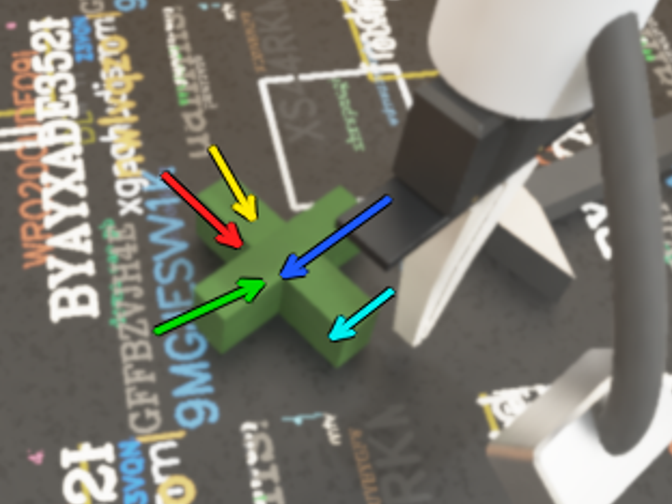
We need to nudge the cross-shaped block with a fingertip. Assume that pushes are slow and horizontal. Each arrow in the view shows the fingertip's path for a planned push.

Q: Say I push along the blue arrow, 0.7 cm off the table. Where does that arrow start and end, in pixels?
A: From (387, 199) to (284, 274)

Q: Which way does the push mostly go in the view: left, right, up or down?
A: left

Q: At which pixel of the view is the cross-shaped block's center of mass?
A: (282, 268)

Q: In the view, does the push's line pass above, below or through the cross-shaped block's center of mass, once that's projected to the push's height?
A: Through it

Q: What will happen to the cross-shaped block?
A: It slides along with almost no turn.
